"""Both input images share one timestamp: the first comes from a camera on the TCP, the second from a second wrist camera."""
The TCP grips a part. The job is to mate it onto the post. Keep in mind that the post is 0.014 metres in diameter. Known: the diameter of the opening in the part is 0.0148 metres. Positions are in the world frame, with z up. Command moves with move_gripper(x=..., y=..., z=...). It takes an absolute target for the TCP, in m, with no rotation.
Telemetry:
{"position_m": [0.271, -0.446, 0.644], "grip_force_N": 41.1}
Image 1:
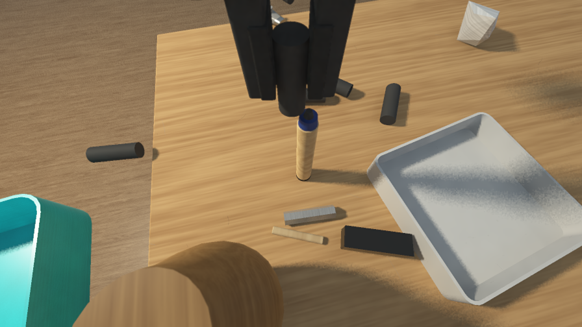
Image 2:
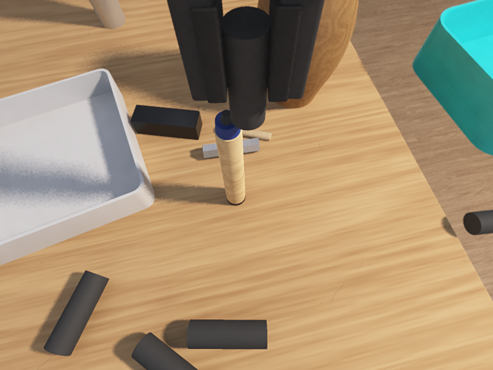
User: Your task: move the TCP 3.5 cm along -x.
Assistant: move_gripper(x=0.236, y=-0.446, z=0.644)
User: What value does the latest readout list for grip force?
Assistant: 41.1 N
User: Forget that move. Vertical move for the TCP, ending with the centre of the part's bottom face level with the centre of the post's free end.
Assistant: move_gripper(x=0.271, y=-0.446, z=0.643)
